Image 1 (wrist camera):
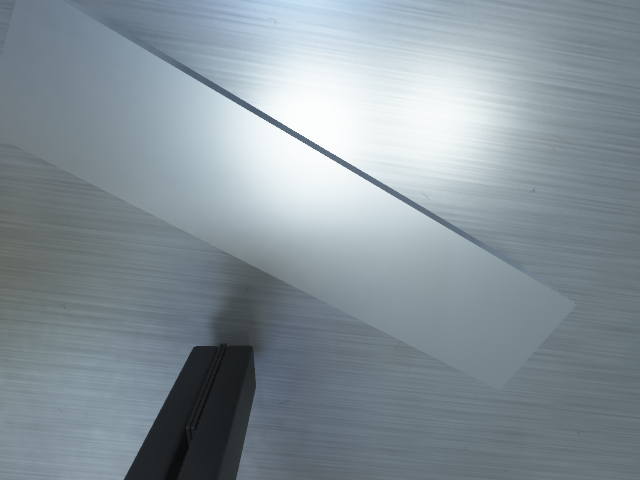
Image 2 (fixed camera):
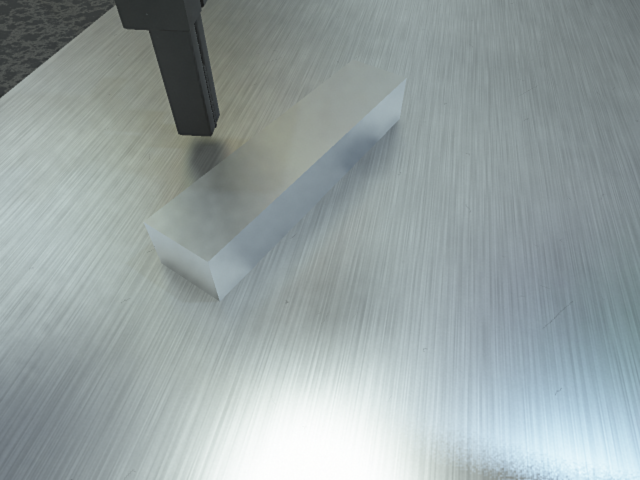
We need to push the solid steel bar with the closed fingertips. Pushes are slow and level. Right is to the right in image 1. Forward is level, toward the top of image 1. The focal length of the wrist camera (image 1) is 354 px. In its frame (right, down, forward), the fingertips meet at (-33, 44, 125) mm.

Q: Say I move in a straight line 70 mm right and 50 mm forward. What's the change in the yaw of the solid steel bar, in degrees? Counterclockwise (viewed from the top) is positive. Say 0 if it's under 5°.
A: 28

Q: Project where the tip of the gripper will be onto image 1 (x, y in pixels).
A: (438, 229)

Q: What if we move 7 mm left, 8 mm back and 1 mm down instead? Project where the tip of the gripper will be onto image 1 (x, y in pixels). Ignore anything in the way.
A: (208, 381)
